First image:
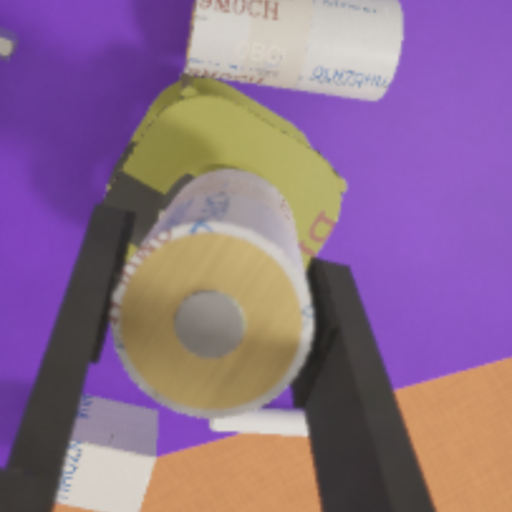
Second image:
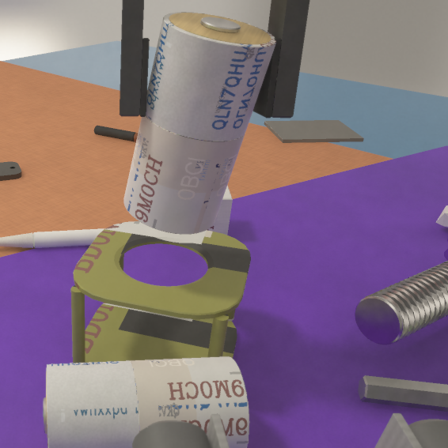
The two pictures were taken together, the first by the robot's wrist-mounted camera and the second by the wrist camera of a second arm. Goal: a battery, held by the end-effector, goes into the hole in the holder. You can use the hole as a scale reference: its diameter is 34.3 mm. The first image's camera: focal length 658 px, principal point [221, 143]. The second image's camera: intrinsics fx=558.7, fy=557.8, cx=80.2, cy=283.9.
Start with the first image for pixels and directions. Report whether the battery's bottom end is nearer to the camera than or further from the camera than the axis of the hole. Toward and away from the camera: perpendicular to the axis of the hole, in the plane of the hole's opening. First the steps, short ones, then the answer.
The first image: tip at [229, 233], hole at [217, 221]
The second image: tip at [169, 208], hole at [163, 259]
Let g be the gap along the axis, d the offset away from the first image's camera, and s the offset to the right in the first image
s ≈ 2.6 mm
In the first image it looks 3.4 mm out along the axis: 0.35 g + 0.94 d - 0.02 s = 3.4
In the second image it looks 18.2 mm out along the axis: 0.87 g + 0.43 d - 0.26 s = 18.2
Solving: g = 24.4 mm, d = -5.4 mm
Answer: nearer
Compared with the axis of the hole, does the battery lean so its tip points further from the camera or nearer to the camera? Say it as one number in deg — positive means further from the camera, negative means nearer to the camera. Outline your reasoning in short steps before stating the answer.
Tip at [229, 233]
50 mm back along its center line: [215, 299]
If it were straight, that would be at [251, 333]
The difference has a component of 38.1 px nearer to the camera
At about 5.09 px/mm, that's 38.1 / 5.09 = 7.5 mm
Its rear end leans asin(7.5 / 50) = 9° that way, so its tip points further from the camera
Answer: 9
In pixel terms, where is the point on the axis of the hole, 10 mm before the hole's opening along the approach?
[220, 234]
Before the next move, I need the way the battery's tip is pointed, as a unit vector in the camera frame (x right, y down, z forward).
[0.06, -0.10, 0.99]
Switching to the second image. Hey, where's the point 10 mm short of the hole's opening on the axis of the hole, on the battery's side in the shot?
[165, 237]
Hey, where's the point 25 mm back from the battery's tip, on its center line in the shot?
[187, 143]
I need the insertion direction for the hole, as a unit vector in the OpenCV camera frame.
[0.01, 0.84, 0.54]
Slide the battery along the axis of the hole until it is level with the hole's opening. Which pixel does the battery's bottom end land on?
[164, 267]
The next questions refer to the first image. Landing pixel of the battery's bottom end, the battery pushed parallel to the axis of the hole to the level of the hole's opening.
[223, 203]
